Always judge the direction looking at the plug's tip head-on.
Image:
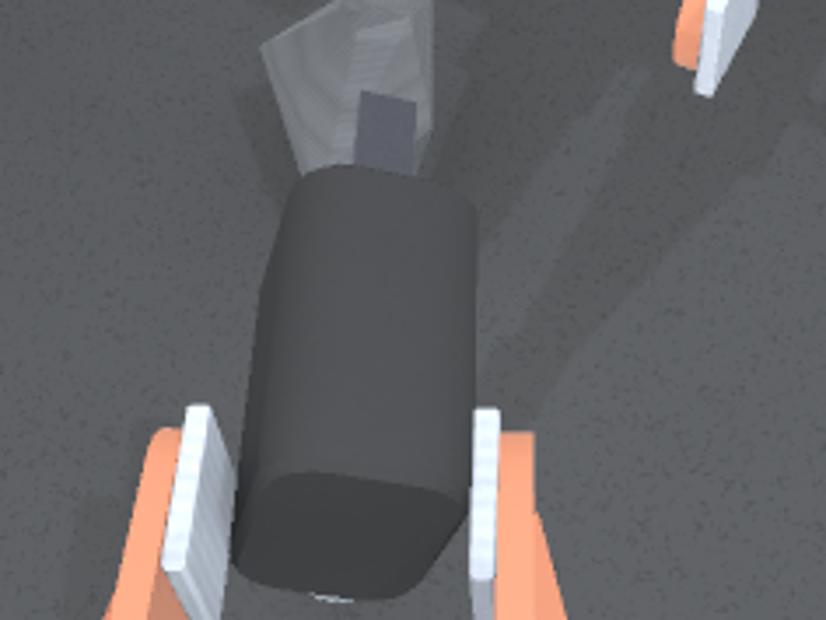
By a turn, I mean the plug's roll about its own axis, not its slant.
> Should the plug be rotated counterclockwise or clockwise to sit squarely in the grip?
Clockwise
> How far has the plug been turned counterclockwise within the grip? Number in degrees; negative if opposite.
19
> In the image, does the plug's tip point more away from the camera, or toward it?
Away
